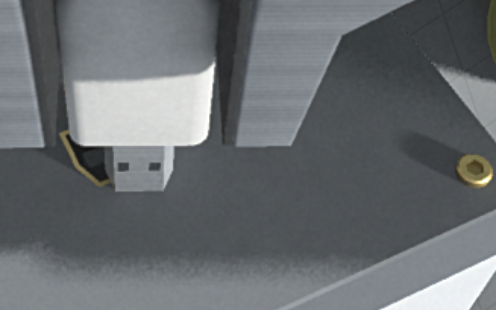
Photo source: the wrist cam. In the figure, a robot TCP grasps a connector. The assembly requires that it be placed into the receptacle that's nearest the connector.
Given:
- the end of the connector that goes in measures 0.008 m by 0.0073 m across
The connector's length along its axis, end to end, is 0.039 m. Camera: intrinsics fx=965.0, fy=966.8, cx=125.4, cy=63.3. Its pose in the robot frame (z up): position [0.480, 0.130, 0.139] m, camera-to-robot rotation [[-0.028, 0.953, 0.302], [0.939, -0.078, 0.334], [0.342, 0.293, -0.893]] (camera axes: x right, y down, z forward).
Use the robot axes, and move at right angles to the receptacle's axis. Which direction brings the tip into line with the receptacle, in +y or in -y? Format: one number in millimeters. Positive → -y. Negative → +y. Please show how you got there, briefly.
Move right ≈ -3.4 mm, along [-0.06, 0.94, 0.33]
Move away from the camera ≈ 2.7 mm, along [-0.58, 0.24, -0.78]
y: -3.4 × 0.94 + 2.7 × 0.24 = -2.5 mm
So: +2.5

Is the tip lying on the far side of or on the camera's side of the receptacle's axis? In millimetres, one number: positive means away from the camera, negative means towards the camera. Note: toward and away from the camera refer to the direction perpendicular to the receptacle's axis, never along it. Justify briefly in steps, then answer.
Tip at (139, 165), receptacle at (109, 147)
Gap along the axis ≈ 0.2 mm
Pushed straight in, it lands at (139, 165)
Its miss has a component of 19.1 px towards the camera
Scale that way ≈ 7.14 px/mm
Offset = 19.1 / 7.14 = 2.7 mm
So: -2.7

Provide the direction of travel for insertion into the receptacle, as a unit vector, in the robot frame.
[0.81, 0.23, -0.53]

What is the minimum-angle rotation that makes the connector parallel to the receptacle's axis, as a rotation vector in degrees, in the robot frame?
[0, 0, 0]

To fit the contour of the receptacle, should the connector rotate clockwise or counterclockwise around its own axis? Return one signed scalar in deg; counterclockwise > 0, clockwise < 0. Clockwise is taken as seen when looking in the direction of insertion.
+25

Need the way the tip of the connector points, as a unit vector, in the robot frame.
[0.81, 0.23, -0.53]

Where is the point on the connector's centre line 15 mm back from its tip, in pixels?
(138, 92)

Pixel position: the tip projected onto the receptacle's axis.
(109, 147)

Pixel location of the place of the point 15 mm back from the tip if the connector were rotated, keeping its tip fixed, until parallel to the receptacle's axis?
(138, 92)
